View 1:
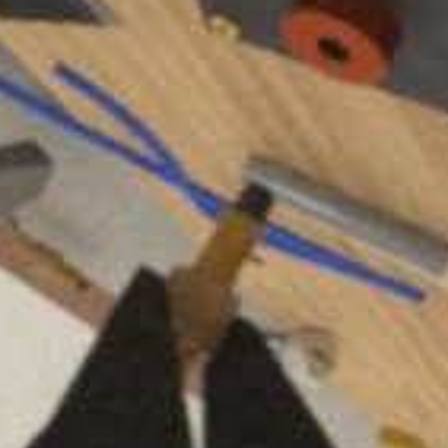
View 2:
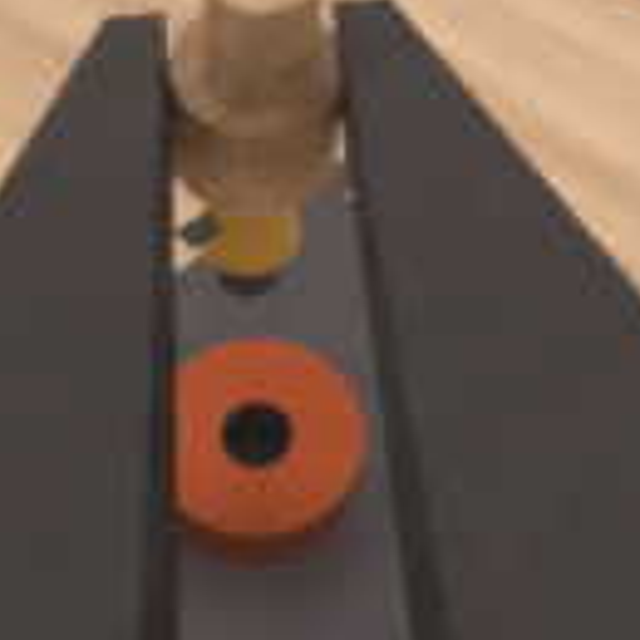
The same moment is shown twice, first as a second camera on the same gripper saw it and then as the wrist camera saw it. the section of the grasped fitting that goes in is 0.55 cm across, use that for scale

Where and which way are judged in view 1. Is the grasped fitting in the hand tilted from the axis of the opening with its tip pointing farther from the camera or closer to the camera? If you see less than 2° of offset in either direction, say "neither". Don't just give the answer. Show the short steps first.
If it were straight, the grasped fitting would be seen about 70° from end-on
It's seen about 73° from end-on
Its tail end leans 73 - 70 = 3° farther from the camera, so its tip points closer to the camera
Answer: Closer
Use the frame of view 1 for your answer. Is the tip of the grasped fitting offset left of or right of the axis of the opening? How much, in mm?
Right, 0.7 mm
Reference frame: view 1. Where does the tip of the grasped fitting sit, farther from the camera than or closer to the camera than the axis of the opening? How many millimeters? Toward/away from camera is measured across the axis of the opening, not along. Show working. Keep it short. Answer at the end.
View 1: tip at (262, 190), opening at (333, 49)
View 2: tip at (246, 272), opening at (257, 434)
Let g be the gap along the axis, d the offset away from view 1's camera, and s the offset to the right in view 1
s ≈ 0.7 mm
In view 1 it looks 23.7 mm out along the axis: 0.88 g + 0.48 d = 23.7
In view 2 it looks 12.2 mm out along the axis: 0.41 g + 0.86 d - 0.31 s = 12.2
Solving: g = 25.8 mm, d = 2.2 mm
Answer: Farther, 2.2 mm
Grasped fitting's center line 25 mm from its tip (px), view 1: (181, 330)
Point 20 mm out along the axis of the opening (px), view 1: (277, 152)
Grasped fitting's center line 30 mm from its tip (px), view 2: (258, 38)
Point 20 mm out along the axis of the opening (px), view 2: (263, 329)
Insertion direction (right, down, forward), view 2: [-0.12, 0.57, 0.81]
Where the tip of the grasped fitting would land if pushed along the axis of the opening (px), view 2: (241, 413)
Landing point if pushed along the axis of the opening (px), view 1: (334, 58)
